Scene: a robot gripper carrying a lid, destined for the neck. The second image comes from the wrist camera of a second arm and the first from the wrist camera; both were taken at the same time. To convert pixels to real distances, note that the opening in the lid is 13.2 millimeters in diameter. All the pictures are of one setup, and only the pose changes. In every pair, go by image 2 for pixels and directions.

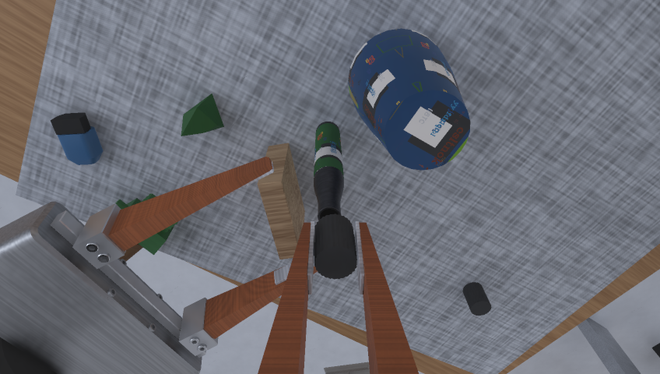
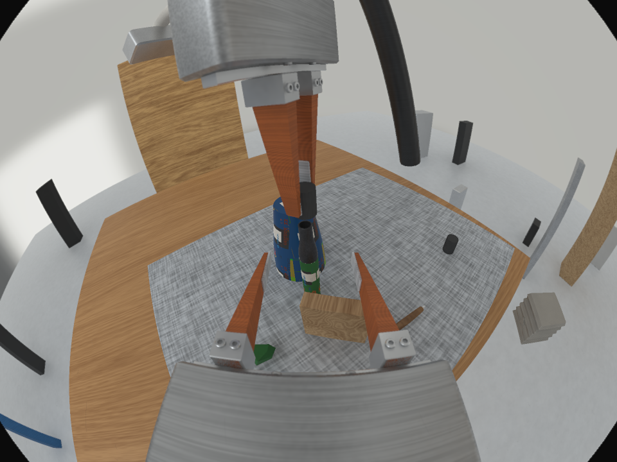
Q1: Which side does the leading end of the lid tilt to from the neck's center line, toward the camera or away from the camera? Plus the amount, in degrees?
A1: toward, 1°
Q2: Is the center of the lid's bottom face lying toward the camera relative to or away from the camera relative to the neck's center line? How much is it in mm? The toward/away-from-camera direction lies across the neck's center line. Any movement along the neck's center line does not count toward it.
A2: away, 2 mm
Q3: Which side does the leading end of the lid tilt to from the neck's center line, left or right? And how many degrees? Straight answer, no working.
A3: left, 1°
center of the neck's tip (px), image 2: (305, 224)
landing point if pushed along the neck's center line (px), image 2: (306, 223)
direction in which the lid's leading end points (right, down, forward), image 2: [0.06, 0.78, 0.62]

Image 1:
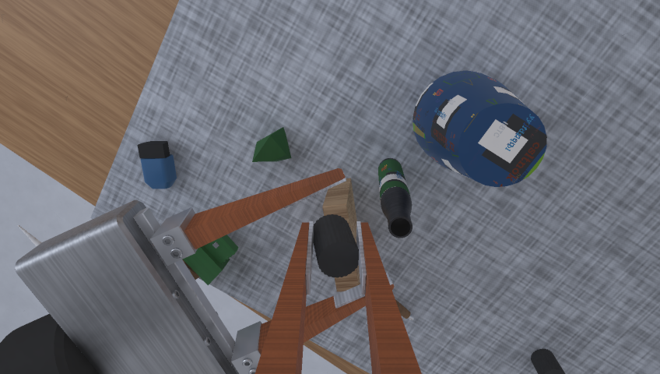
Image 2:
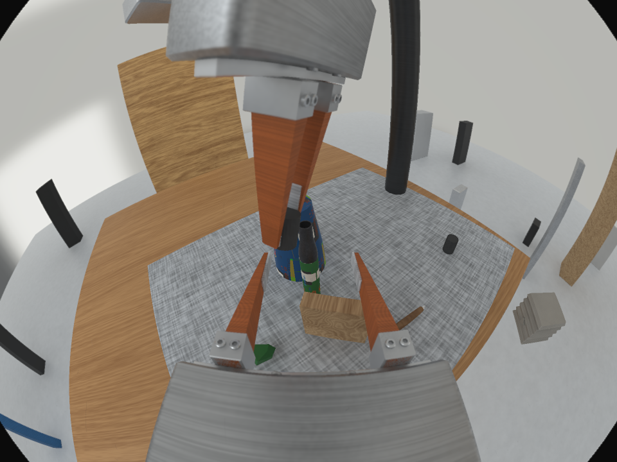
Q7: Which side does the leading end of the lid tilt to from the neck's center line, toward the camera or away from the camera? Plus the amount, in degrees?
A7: toward, 9°
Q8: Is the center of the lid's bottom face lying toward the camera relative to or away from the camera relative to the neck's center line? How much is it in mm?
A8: toward, 30 mm
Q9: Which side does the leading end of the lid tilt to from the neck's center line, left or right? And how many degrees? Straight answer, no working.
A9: left, 14°
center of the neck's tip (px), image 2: (305, 224)
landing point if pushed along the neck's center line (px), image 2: (285, 252)
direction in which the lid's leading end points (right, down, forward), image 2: [-0.15, 0.86, 0.48]

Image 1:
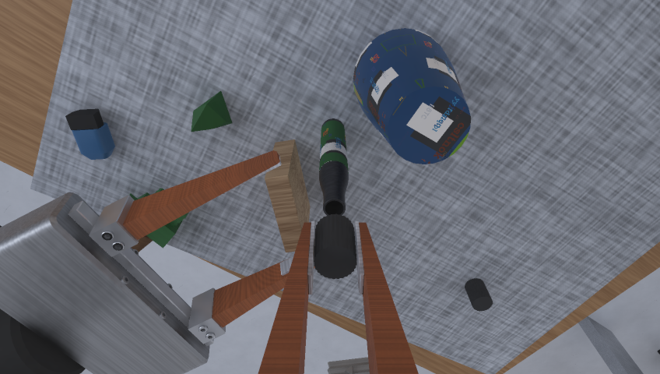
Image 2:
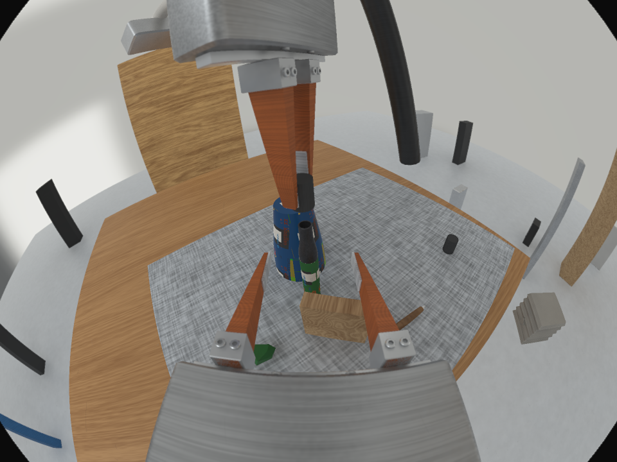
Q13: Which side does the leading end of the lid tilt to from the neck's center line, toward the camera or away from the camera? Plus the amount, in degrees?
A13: 0°
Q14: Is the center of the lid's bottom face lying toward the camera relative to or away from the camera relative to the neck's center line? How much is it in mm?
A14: 0 mm
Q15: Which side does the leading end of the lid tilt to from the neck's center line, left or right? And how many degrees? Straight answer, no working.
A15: 0°
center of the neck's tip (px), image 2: (305, 224)
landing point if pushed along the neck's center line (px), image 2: (305, 224)
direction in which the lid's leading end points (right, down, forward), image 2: [0.08, 0.77, 0.64]

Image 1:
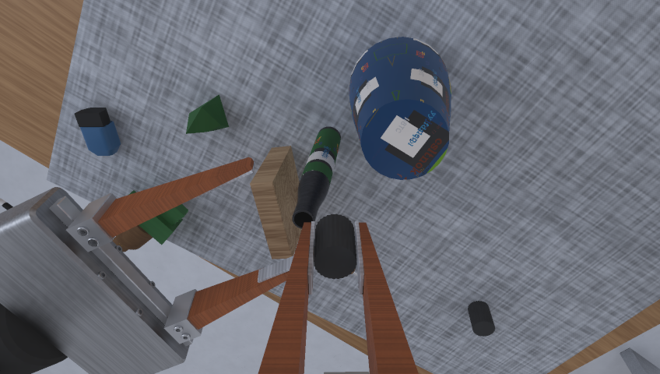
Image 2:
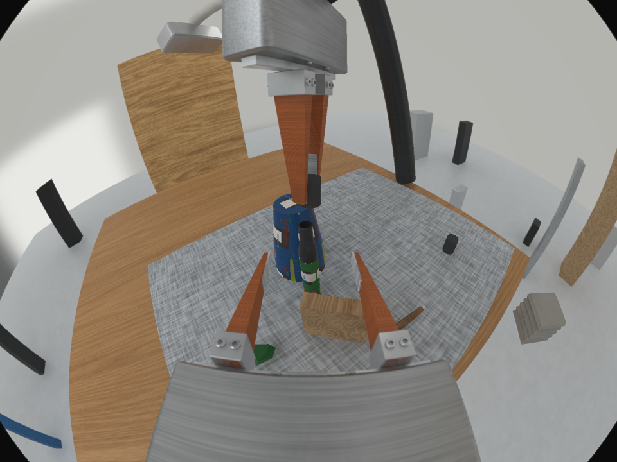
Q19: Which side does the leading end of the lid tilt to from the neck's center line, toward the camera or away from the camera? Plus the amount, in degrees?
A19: toward, 6°
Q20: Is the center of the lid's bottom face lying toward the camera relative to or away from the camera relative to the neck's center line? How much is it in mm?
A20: away, 17 mm
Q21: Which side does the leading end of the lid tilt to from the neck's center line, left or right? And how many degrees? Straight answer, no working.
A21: left, 4°
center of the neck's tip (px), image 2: (305, 224)
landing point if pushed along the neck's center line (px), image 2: (310, 212)
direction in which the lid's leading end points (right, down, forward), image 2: [0.02, 0.83, 0.56]
